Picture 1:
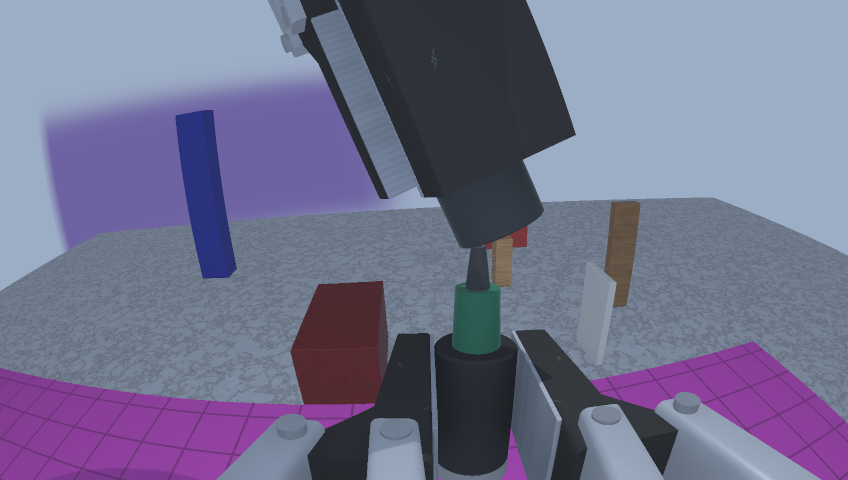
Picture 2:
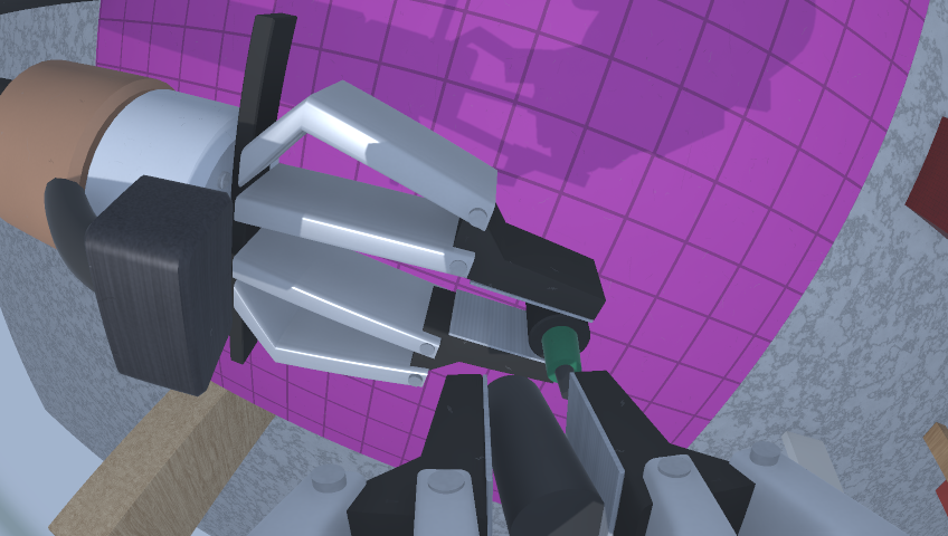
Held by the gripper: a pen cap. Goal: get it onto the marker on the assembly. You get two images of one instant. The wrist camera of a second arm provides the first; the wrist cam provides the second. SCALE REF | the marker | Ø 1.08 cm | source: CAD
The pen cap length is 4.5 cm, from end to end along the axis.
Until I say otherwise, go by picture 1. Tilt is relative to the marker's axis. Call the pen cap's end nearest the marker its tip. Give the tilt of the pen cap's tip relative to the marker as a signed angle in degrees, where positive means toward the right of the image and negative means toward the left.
+24°

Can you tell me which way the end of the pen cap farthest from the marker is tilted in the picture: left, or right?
Left

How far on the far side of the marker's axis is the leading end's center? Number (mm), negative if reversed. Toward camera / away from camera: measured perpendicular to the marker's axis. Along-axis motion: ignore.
-15

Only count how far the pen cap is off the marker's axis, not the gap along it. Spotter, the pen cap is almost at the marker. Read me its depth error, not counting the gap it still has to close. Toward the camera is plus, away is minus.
+15 mm

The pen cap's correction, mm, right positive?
-4 mm
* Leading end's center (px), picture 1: (501, 228)
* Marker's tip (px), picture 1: (478, 246)
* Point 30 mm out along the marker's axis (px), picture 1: (478, 102)
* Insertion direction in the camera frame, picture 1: [0.01, 0.99, 0.15]
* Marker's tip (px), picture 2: (567, 395)
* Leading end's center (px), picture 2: (510, 403)
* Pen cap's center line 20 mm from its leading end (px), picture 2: (527, 446)
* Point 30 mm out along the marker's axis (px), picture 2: (580, 496)
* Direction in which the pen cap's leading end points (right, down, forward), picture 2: [-0.10, -0.16, 0.98]
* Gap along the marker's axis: 6 mm
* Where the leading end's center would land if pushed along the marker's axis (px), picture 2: (510, 386)
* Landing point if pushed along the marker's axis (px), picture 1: (501, 261)
